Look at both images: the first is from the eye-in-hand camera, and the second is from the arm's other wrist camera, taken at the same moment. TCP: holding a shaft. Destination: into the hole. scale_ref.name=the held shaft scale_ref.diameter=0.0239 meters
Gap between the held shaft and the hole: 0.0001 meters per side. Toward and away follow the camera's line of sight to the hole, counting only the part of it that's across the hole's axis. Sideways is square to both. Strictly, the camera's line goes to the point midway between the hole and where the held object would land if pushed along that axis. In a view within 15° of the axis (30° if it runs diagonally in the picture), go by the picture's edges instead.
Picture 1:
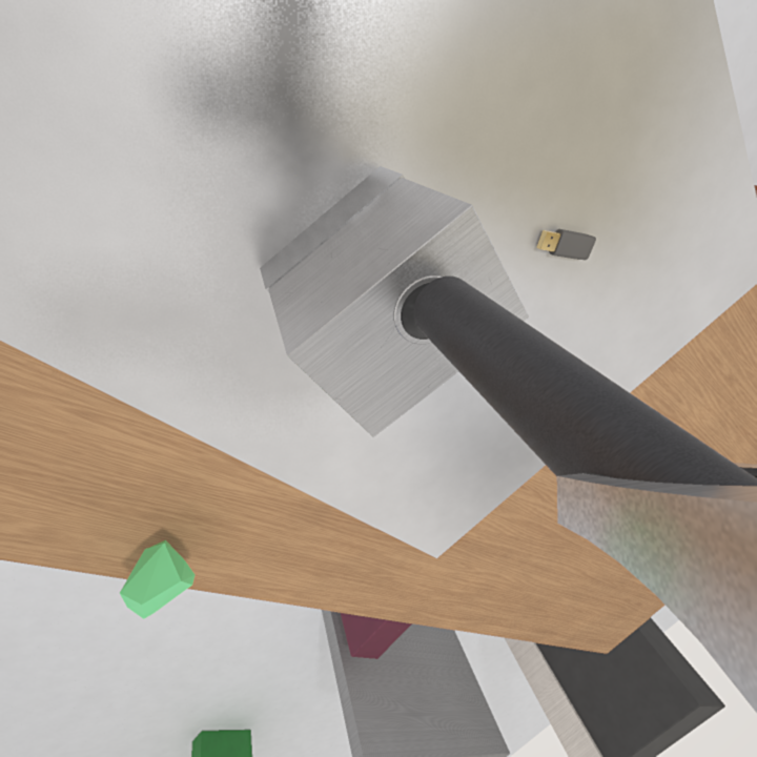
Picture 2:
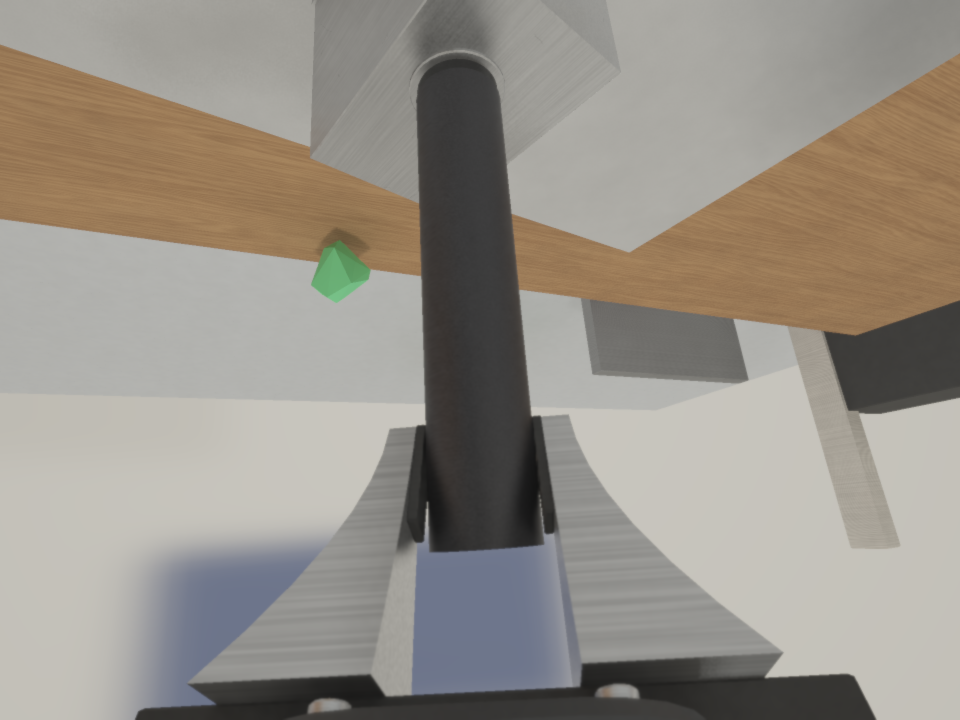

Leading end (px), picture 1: [443, 307]
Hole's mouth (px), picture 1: [429, 311]
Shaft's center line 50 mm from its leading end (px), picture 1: [518, 372]
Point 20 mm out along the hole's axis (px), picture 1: [451, 333]
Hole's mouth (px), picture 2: [457, 94]
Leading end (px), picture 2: [458, 104]
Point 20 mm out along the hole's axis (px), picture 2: [461, 148]
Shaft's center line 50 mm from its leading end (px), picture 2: [468, 258]
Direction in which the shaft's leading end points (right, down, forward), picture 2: [-0.06, -0.94, 0.33]
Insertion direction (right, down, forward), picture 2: [-0.08, -0.95, 0.31]
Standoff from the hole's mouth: 10 mm
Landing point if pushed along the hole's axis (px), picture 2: [456, 78]
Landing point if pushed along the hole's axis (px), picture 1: [433, 298]
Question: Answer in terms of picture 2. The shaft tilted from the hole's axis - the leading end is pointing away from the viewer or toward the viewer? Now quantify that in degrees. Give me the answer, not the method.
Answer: Away, 1°
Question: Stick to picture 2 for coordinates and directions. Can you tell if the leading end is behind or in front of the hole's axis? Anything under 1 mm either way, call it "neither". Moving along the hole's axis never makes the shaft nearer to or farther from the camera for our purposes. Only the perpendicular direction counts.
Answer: In front
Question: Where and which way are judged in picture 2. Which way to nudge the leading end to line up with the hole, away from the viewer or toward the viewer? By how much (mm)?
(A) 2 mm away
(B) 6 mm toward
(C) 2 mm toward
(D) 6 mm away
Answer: D
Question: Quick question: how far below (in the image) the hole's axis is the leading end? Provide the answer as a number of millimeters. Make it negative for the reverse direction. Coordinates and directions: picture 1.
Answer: -5
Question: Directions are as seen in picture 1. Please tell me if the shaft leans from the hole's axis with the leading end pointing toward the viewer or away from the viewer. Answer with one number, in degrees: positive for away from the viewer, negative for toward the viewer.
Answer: +1
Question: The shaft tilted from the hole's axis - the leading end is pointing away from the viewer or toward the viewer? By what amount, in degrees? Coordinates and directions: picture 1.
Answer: Away, 1°
